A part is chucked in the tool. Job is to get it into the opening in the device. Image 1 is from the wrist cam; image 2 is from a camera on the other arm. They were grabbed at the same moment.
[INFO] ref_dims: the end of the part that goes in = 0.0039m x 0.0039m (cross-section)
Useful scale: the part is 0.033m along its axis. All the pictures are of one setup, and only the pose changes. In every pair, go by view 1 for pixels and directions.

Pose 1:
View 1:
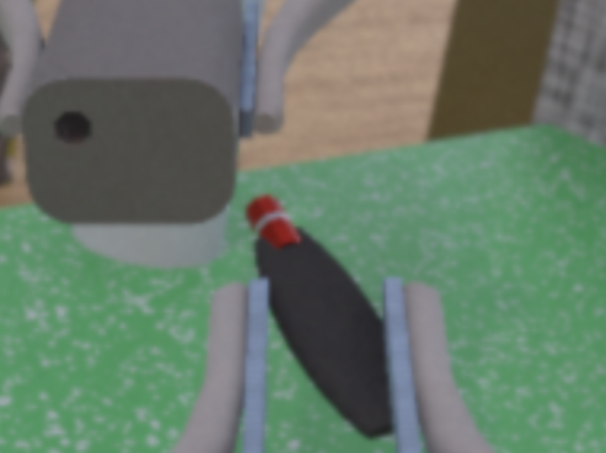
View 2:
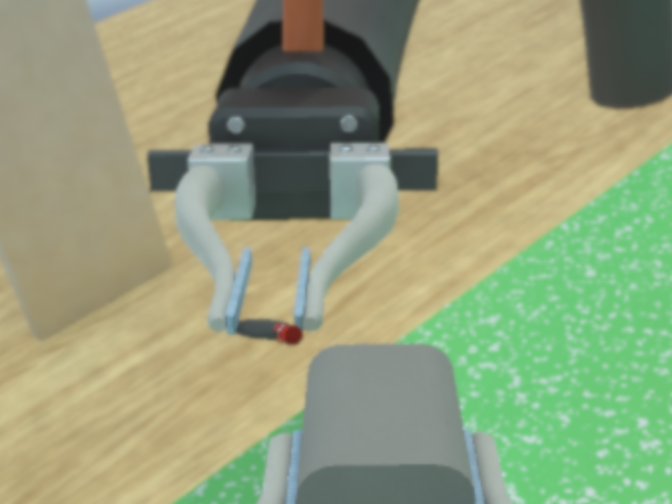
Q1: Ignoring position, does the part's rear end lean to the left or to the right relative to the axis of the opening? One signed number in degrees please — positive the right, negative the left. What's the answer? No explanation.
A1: 26.8
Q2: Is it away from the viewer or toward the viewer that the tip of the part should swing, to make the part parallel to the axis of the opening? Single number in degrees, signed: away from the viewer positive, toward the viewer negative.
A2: 15.4
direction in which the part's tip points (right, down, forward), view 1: [-0.40, -0.66, 0.63]
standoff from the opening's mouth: 20.0 mm

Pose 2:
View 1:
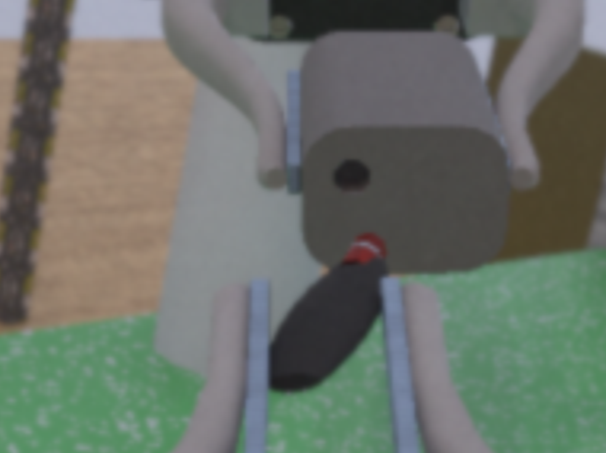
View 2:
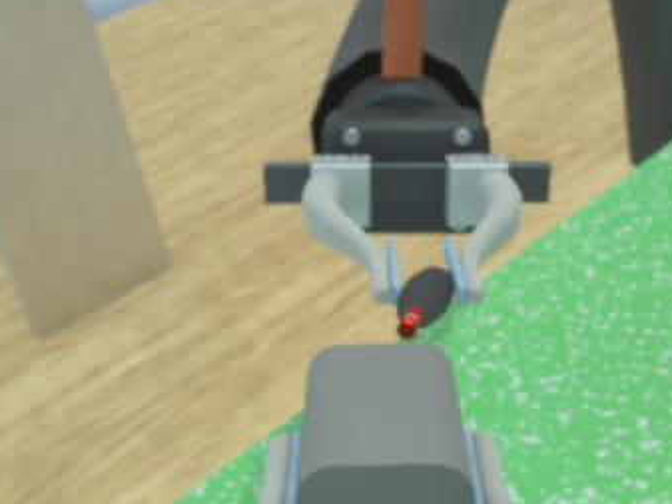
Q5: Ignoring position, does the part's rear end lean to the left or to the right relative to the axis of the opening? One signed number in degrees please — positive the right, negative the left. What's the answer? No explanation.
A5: -15.5
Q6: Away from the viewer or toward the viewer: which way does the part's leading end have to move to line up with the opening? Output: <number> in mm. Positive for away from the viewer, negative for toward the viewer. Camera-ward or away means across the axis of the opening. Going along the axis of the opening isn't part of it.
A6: -0.5
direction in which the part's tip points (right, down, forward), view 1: [0.27, -0.36, 0.89]
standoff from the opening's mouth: 21.4 mm

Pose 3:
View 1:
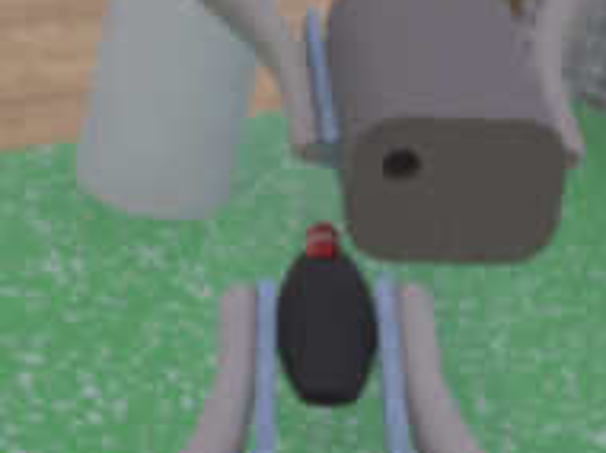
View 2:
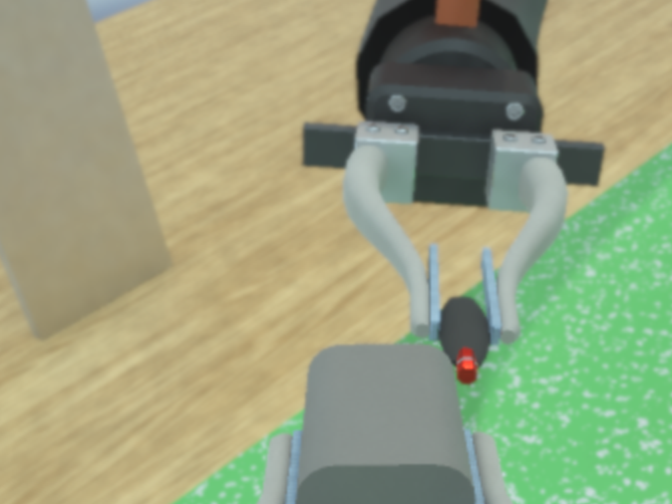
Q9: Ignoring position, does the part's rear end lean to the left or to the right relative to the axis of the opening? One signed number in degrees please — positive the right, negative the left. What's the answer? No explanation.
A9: -2.3
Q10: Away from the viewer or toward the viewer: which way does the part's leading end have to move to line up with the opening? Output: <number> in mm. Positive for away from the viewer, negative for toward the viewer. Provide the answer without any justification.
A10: -2.1
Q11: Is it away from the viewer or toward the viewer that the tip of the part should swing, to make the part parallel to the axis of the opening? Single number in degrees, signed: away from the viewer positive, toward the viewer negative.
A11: -3.3
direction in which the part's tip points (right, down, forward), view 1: [0.00, -0.45, 0.89]
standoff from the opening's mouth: 9.2 mm

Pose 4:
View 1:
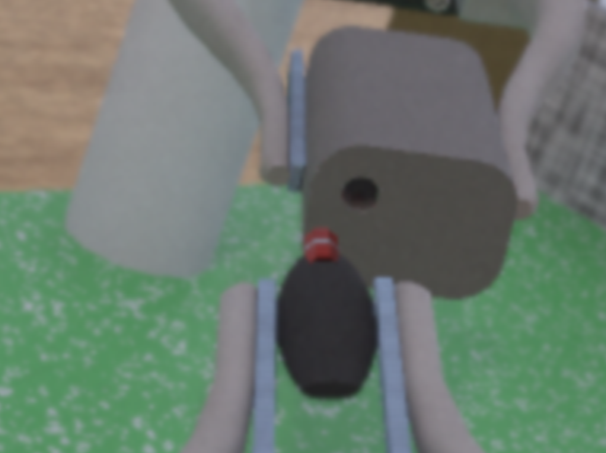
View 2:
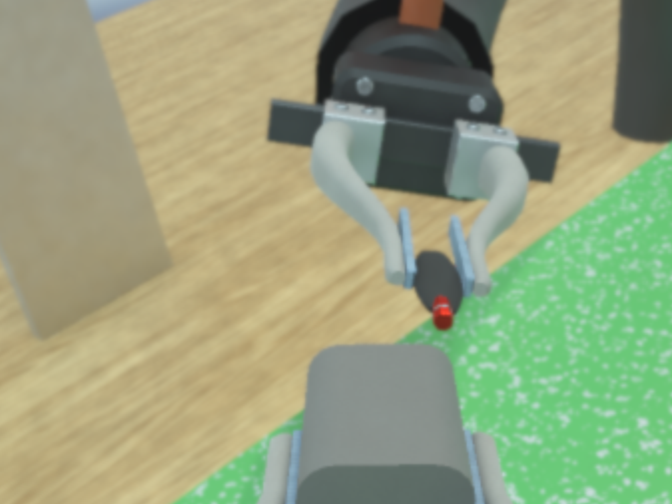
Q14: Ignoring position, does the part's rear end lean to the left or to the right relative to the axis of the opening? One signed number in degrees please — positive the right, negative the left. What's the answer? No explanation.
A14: 0.8
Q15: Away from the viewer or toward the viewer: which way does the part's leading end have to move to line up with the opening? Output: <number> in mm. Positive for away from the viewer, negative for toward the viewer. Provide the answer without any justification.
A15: 3.7
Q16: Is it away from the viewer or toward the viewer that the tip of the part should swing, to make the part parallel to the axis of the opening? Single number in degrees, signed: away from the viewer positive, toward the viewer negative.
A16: -2.8
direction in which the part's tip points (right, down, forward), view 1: [-0.01, -0.40, 0.92]
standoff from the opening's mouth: 19.0 mm
